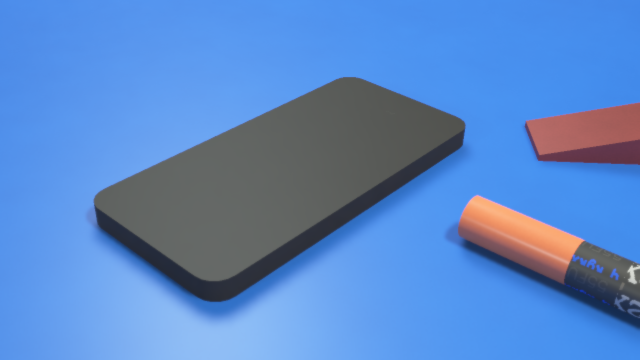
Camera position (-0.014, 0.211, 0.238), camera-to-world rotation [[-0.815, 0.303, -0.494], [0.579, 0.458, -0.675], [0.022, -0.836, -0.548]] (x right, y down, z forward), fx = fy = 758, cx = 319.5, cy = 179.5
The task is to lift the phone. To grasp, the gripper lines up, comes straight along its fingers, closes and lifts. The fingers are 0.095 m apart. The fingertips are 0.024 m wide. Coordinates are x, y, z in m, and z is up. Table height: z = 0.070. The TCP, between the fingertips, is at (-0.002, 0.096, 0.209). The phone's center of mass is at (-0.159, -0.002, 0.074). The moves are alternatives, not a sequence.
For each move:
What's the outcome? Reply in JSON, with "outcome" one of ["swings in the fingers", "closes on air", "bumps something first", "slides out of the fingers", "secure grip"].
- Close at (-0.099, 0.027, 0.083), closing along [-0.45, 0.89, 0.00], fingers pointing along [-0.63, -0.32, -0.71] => {"outcome": "slides out of the fingers"}
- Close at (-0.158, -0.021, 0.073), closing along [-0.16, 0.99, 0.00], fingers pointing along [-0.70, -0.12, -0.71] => {"outcome": "bumps something first"}
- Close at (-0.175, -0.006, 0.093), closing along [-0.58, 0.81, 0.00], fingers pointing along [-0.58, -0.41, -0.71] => {"outcome": "closes on air"}
